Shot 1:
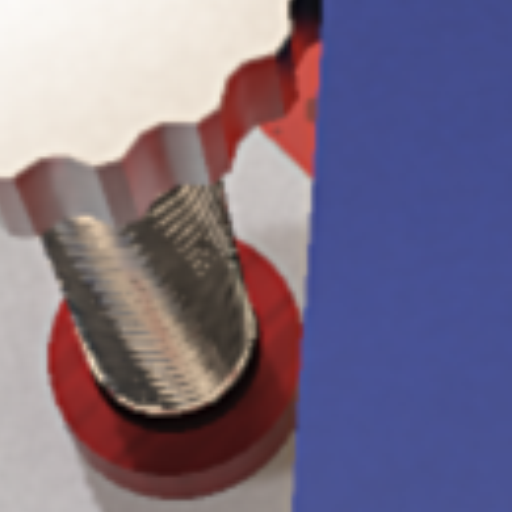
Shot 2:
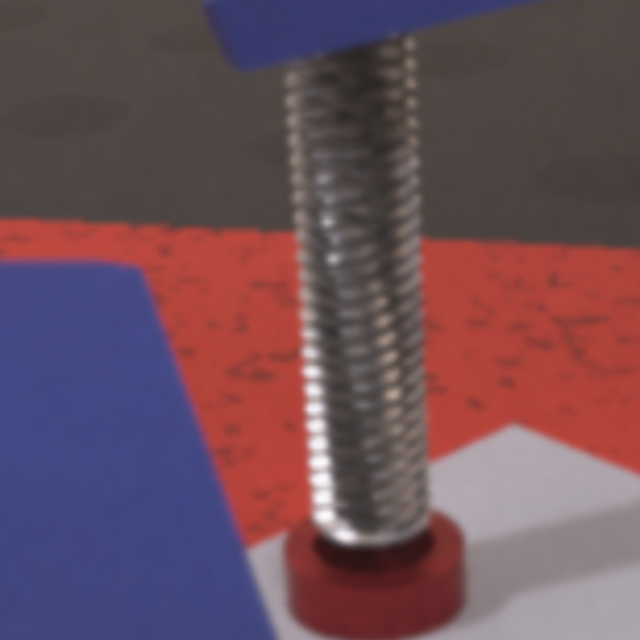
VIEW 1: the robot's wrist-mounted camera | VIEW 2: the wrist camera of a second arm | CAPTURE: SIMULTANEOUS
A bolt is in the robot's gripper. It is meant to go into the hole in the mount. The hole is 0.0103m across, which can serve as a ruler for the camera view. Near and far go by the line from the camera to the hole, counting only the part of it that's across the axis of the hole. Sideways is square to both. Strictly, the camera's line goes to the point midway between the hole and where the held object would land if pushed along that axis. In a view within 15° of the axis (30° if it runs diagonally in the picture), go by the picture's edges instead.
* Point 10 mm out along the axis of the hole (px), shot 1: (158, 291)
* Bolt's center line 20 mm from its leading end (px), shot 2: (361, 293)
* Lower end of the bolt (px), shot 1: (170, 334)
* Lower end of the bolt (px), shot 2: (372, 517)
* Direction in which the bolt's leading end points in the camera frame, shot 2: [0.05, 0.93, 0.36]
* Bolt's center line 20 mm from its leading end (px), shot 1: (132, 209)
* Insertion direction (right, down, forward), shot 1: [-0.02, 0.52, 0.86]
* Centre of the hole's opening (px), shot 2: (373, 542)
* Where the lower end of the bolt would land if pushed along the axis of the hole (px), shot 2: (373, 543)
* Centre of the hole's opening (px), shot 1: (175, 348)
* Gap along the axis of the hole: 2.4 mm
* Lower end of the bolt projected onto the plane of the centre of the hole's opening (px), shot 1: (174, 347)
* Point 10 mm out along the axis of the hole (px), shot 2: (368, 434)
